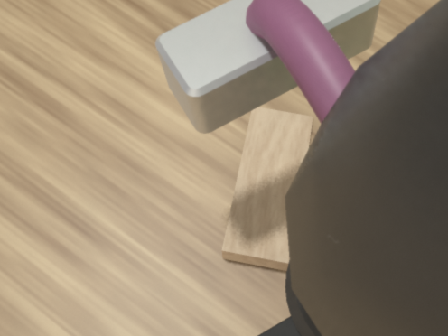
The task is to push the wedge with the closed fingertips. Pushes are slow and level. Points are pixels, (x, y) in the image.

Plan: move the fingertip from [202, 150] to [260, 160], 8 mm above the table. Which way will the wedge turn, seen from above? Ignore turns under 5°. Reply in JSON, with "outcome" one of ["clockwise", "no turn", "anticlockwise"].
{"outcome": "clockwise"}
